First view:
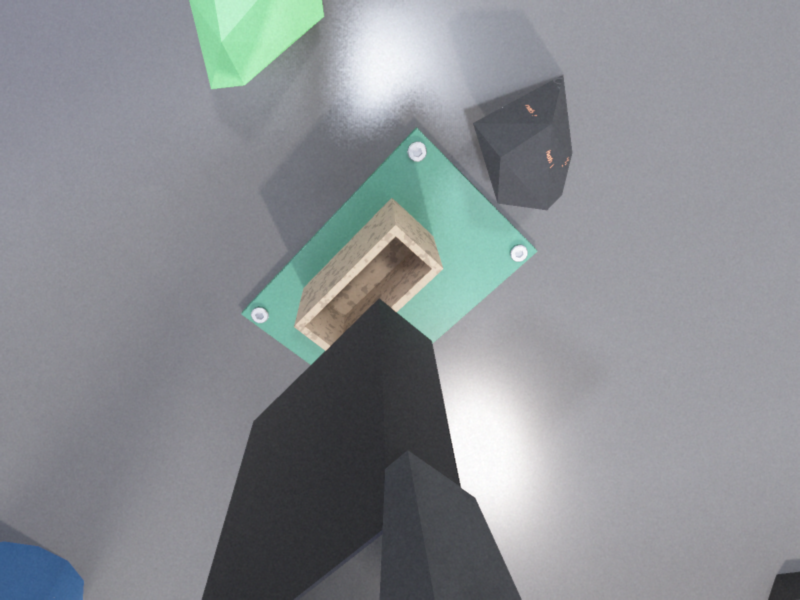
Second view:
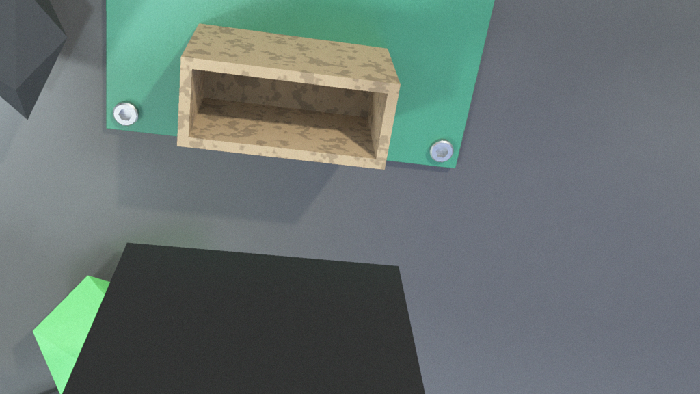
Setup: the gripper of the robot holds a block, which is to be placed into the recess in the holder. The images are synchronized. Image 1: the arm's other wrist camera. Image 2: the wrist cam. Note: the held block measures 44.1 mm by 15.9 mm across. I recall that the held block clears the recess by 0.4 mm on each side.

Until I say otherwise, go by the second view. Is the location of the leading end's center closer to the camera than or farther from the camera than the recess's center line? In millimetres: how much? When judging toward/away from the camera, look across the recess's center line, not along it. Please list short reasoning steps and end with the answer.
The second view: leading end at (261, 293), recess at (287, 115)
The first view: leading end at (339, 381), recess at (367, 298)
Let g be the gap along the axis, d the offset away from the second view's camera, and s the offset to the right in the second view
s ≈ -2.1 mm
In the second view it looks 30.0 mm out along the axis: 0.36 g + 0.93 d + 0.02 s = 30.0
In the first view it looks 19.2 mm out along the axis: 0.45 g - 0.58 d + 0.67 s = 19.2
Solving: g = 58.3 mm, d = 9.7 mm
Answer: 9.7 mm farther
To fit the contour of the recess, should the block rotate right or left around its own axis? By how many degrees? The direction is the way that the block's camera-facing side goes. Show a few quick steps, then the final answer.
Across its leading end, its midline runs from (127, 283) to (390, 304)
Matched to the recess, that would run from (127, 281) to (390, 305)
So it's rolled about 1° left
Answer: 1° right
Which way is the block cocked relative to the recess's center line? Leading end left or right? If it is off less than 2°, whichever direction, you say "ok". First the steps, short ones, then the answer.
Leading end at (261, 293)
20 mm back along its center line: (254, 374)
If it were straight, that would be at (254, 374)
The difference has a component of 0.0 px right
At about 7.02 px/mm, that's 0.0 / 7.02 = 0.0 mm
Its back end leans asin(0.0 / 20) = 0° that way
Answer: ok
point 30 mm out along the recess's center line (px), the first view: (366, 345)
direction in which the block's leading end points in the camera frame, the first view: [-0.05, -0.46, 0.89]
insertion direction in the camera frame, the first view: [-0.05, -0.46, 0.89]
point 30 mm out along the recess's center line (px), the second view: (283, 170)
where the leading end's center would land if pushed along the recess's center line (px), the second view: (275, 153)
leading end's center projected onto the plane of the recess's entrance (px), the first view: (348, 276)
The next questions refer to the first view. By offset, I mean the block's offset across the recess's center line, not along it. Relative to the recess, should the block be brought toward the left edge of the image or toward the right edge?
It should be brought toward the right edge.
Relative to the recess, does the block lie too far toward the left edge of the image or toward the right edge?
It lies too far toward the left edge.
